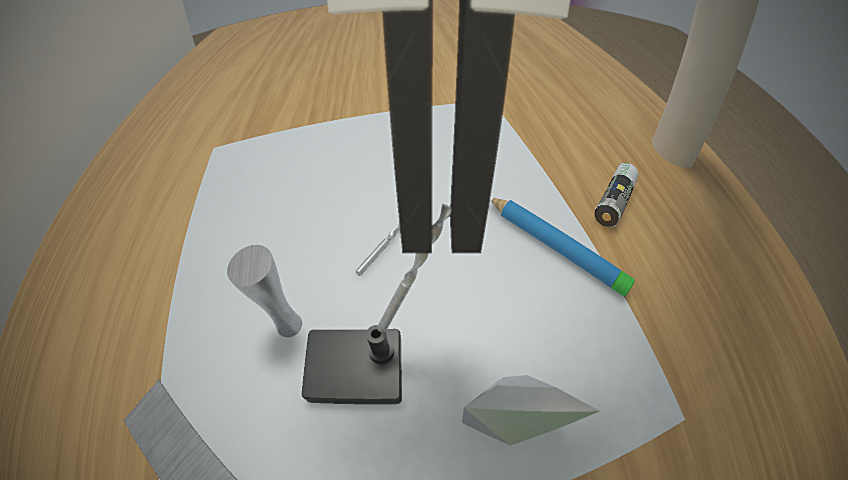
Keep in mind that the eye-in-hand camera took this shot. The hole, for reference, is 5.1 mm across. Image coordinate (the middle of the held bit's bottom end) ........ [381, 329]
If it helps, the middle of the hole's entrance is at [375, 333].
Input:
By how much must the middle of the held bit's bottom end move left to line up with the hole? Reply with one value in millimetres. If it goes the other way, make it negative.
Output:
3.2
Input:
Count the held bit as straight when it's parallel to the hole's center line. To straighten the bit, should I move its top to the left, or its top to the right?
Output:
Top to the left
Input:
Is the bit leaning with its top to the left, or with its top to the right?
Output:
Top to the right
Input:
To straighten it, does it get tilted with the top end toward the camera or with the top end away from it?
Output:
Top toward
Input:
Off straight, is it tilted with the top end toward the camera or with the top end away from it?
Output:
Top away
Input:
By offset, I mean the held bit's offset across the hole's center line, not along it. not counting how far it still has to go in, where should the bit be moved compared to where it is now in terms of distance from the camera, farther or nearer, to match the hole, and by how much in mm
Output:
nearer, 1.2 mm
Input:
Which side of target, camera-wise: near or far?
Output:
Far.
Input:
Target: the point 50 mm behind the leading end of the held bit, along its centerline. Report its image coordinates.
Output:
[424, 251]
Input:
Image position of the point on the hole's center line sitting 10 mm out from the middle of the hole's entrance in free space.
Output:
[373, 324]
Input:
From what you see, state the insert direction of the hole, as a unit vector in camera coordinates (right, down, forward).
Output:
[0.00, 0.63, 0.78]
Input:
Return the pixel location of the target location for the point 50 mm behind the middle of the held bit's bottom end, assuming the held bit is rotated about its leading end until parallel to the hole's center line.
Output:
[366, 268]
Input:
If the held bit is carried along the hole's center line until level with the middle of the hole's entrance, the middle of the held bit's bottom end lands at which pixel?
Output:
[381, 330]
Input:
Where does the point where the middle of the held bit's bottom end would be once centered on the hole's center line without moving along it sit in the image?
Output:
[375, 332]
